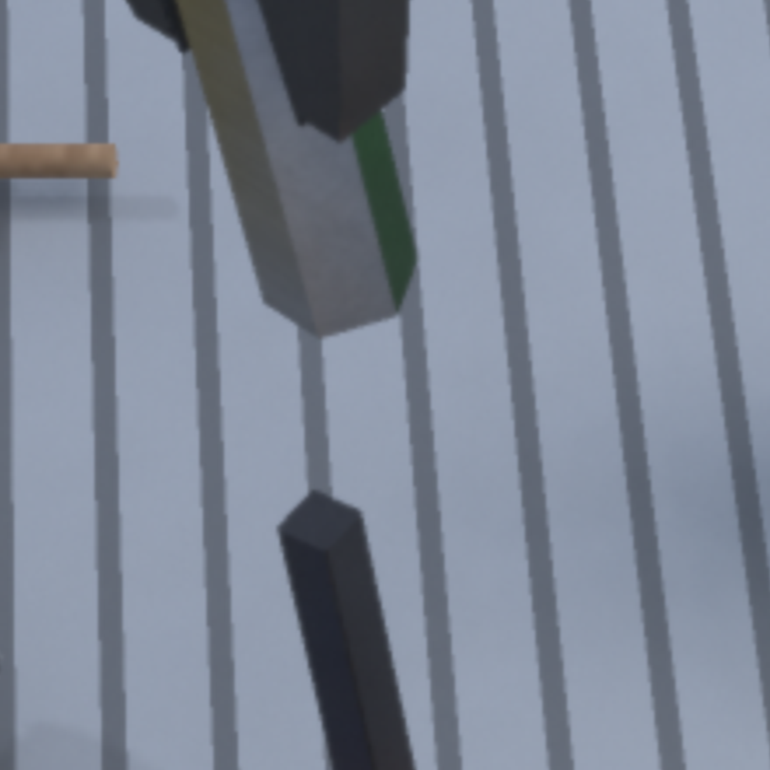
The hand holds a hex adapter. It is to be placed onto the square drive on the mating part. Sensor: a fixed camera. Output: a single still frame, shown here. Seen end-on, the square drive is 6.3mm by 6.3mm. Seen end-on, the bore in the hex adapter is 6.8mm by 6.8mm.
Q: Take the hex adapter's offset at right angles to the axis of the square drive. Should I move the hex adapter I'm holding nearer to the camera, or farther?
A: I should move it nearer.
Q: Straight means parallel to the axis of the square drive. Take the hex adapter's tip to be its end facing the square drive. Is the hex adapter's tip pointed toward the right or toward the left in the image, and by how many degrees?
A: Toward the right, 2°
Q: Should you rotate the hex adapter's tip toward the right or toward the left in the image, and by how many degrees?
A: Toward the left, 2°
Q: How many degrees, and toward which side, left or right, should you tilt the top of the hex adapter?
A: 2 degrees, right
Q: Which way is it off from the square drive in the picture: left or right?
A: Right
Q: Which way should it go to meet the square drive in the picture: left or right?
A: Left
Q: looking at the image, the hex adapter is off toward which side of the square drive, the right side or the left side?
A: the right side
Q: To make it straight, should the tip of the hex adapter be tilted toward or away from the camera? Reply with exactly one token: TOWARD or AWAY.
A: TOWARD
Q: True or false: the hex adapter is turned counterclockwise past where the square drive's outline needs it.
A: False
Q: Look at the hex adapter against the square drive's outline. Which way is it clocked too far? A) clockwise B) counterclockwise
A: A
